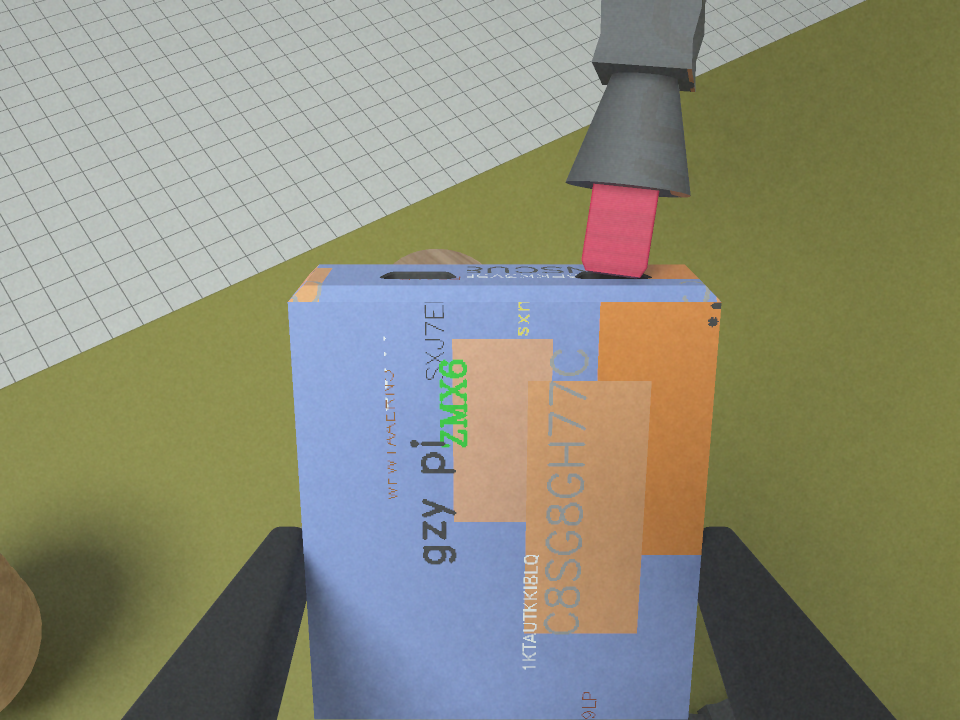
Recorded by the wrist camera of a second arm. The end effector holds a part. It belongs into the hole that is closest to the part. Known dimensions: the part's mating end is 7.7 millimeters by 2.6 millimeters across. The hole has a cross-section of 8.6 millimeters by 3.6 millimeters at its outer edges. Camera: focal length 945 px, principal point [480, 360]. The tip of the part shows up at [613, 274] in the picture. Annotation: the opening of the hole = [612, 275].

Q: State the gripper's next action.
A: Swing the part's rear end 6.4° to the left and 17.4° nearer to the camera, pivoting on its tip. Roll it 16.7° anticlockwise, as seen from its rear end. Shift the part 2.7 mm further from the camera. Then slide it straight in.

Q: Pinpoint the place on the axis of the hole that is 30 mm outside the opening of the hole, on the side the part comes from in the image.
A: [623, 6]

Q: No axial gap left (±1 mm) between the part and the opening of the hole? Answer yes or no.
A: yes

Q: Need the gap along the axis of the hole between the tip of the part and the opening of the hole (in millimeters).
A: 0.6

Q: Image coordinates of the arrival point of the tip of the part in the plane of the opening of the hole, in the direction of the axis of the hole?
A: [613, 280]
